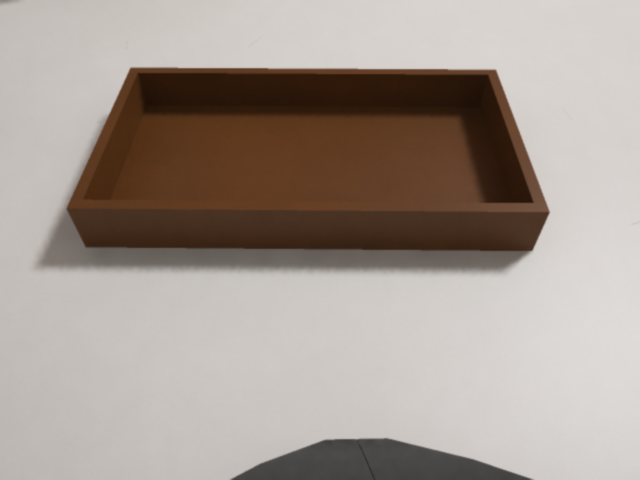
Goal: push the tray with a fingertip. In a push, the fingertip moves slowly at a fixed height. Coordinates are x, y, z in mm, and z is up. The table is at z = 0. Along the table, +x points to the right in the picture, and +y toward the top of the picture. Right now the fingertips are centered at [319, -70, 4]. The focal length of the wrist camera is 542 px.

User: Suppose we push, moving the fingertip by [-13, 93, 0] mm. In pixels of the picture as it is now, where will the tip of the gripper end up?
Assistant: [309, 191]

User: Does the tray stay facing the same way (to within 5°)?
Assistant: Yes.
